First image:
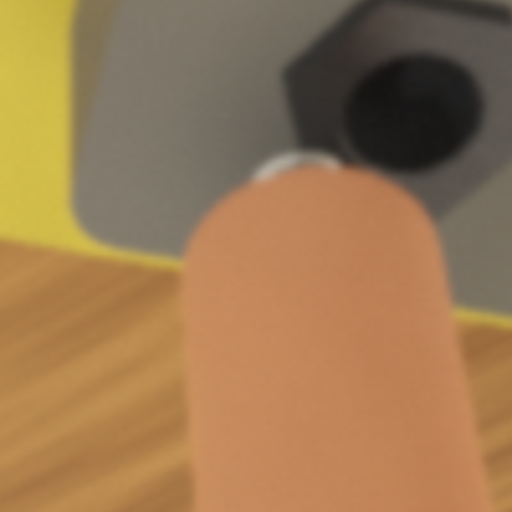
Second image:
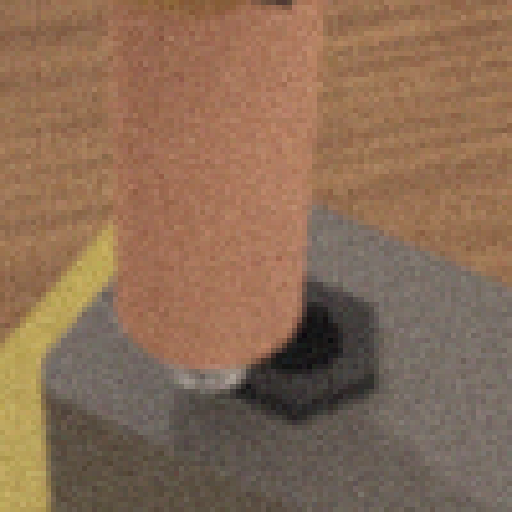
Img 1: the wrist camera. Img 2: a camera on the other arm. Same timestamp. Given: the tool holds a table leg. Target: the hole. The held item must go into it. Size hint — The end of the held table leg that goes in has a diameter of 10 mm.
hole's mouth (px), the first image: x=412, y=117
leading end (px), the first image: x=299, y=198
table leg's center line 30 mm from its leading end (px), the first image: x=329, y=428
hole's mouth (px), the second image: x=296, y=336
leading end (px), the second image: x=206, y=363
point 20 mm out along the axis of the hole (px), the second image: x=305, y=217
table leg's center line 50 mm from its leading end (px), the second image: x=215, y=32
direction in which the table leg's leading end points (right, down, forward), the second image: [-0.03, 0.61, 0.79]
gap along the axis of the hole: 0.2 mm
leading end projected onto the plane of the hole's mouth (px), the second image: x=206, y=364
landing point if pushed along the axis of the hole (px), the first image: x=299, y=197
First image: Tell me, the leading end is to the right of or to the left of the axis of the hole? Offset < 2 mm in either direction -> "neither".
left
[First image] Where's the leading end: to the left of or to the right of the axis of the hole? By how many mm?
left, 10.4 mm
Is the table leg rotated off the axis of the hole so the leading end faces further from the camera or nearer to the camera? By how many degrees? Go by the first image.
0°
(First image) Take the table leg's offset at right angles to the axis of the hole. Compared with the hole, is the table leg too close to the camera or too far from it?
Too far
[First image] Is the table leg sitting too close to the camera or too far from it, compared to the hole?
Too far
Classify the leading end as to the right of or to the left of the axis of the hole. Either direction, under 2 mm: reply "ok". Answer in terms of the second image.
left
